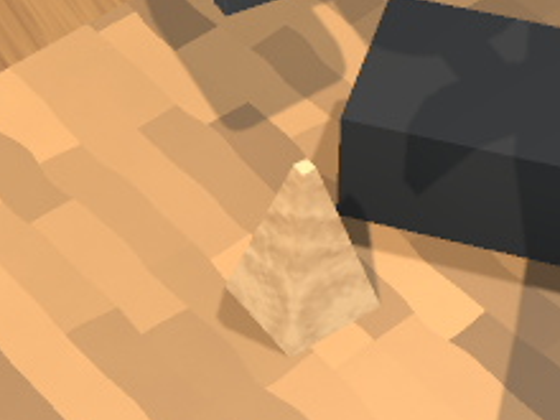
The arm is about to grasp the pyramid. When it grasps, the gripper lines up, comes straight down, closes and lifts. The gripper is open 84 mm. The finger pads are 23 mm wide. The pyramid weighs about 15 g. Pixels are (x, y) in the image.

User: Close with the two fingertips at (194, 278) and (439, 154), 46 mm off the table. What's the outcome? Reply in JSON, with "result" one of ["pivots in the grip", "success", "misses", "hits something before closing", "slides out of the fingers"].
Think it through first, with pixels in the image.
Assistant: Way in: clear.
The fingers overlap it by 12 mm from their tips.
Width at the pads: 10 mm
Once gripped, the pads press on it about 15° from head-on.
Weight: about 15 g
Center of mass: (303, 260), 1 mm horizontally from the middle of where it's gripped
The pads can hold that.
Answer: {"result": "success"}
